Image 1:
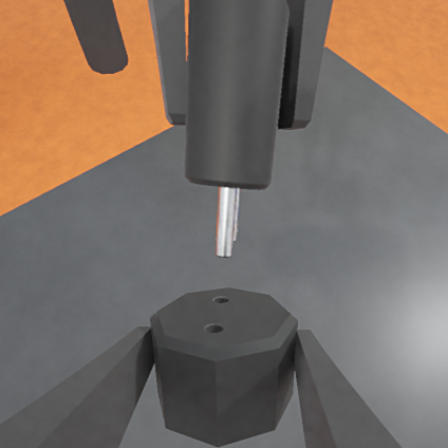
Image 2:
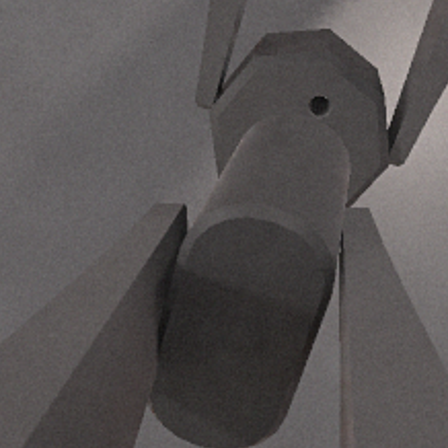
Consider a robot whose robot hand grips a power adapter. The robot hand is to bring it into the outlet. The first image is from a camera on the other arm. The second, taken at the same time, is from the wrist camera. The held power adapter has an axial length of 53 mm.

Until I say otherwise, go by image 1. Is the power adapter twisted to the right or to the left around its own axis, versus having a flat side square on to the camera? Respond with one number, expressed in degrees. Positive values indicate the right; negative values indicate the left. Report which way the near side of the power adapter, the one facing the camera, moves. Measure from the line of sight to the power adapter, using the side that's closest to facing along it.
-4
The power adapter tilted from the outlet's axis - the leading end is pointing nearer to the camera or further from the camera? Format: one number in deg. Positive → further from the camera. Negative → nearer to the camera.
-2
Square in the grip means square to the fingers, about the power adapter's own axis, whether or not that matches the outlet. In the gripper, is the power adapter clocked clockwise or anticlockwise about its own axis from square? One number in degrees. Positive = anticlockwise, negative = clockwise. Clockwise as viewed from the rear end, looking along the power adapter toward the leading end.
-16
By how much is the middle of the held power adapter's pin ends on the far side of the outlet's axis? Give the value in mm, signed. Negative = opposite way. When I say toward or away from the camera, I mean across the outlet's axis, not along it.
-0.4
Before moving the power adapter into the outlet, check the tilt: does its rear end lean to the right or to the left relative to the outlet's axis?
Right
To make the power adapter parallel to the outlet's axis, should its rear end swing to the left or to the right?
Left
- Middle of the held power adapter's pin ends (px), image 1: (226, 247)
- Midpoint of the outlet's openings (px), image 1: (218, 312)
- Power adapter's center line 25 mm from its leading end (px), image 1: (233, 151)
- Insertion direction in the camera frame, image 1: [-0.02, 0.93, 0.37]
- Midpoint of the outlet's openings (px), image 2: (307, 143)
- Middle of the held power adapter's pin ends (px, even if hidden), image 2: (291, 173)
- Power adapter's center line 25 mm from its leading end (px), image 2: (270, 234)
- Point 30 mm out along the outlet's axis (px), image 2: (302, 198)
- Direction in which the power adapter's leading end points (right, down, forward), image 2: [0.06, -0.32, 0.95]
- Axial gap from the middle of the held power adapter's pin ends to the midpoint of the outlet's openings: 20.0 mm
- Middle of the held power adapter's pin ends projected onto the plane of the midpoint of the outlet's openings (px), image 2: (296, 139)
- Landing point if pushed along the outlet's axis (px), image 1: (227, 312)
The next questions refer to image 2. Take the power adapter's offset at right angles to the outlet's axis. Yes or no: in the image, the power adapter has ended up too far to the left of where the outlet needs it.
Yes
